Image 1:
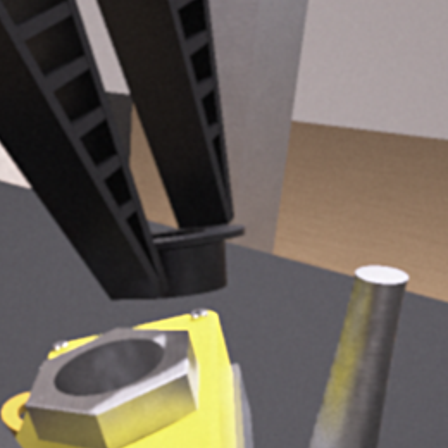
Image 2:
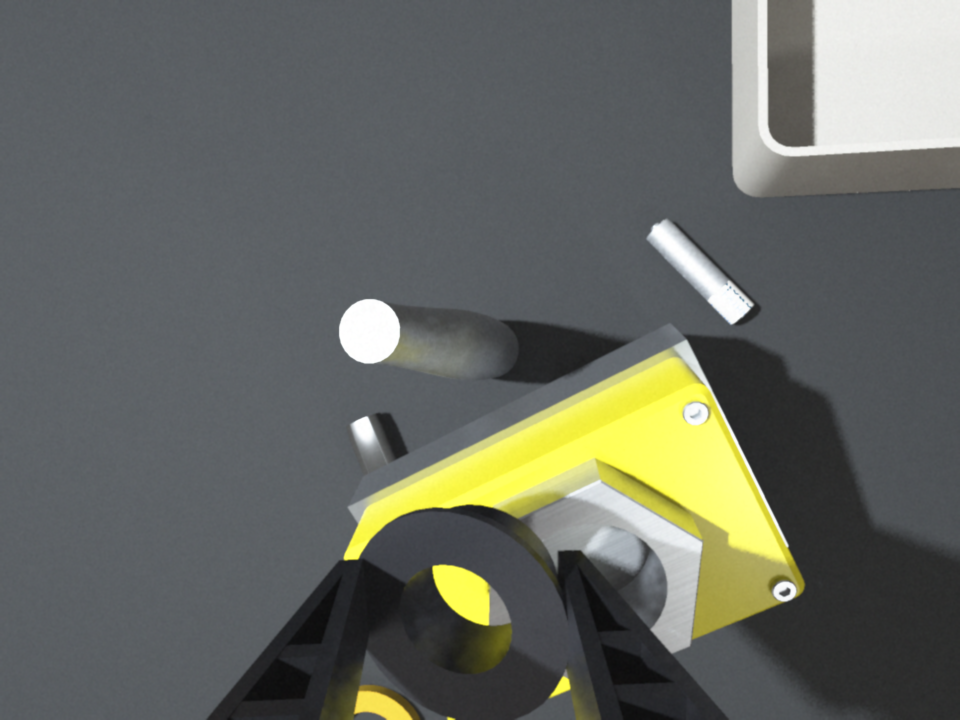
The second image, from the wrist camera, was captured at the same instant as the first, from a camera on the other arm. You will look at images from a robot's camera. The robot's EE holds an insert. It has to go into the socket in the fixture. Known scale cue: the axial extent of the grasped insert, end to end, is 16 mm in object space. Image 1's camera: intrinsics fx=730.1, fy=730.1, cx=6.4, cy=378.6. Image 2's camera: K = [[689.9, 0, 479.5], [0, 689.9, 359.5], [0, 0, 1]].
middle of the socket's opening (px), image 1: (107, 365)
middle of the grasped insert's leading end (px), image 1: (170, 289)
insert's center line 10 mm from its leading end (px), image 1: (168, 256)
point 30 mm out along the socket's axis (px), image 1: (77, 274)
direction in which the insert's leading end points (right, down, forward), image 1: [0.13, 0.96, 0.24]
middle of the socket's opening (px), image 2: (592, 590)
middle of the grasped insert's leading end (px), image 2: (482, 576)
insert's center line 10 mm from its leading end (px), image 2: (466, 602)
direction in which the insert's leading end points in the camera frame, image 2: [0.33, -0.22, 0.92]
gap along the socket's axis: 13 mm
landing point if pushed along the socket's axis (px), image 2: (485, 545)
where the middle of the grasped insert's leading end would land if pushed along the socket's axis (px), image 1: (181, 326)

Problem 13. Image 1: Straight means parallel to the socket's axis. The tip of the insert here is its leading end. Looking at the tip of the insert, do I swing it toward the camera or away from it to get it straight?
Away

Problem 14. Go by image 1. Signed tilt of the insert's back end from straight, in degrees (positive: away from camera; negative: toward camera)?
+11°

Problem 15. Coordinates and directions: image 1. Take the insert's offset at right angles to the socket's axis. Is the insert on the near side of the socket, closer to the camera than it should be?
No

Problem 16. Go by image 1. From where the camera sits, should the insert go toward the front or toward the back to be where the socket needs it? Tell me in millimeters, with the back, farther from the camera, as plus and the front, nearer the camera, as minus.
-12 mm

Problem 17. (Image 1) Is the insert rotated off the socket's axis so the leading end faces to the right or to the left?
left

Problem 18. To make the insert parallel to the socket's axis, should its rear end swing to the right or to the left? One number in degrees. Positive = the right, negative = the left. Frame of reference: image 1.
-12

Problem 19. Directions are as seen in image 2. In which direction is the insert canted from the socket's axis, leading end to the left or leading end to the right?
right

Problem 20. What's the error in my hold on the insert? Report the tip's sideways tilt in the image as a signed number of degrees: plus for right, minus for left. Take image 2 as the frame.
16°
